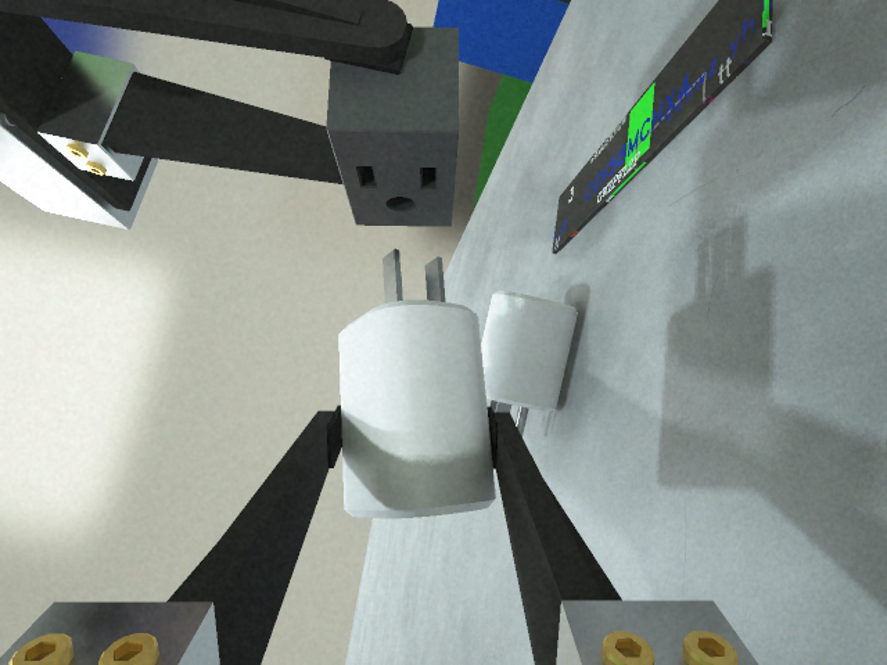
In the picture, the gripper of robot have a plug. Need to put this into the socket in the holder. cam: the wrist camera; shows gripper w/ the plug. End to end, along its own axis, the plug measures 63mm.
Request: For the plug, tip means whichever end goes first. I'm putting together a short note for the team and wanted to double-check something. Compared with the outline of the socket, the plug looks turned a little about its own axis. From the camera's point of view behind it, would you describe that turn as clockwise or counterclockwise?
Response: Clockwise

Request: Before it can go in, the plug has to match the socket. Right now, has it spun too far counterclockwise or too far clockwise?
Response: clockwise

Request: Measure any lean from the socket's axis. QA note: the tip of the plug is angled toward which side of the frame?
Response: Left

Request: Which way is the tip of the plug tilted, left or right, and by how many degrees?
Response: Left, 5 degrees

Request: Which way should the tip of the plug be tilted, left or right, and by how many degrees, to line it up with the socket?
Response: Right, 5 degrees

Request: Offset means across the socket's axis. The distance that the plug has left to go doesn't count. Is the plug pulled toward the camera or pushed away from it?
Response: pushed

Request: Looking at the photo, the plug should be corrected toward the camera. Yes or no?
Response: Yes

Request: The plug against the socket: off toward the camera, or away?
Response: away

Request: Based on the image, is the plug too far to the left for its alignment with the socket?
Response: No
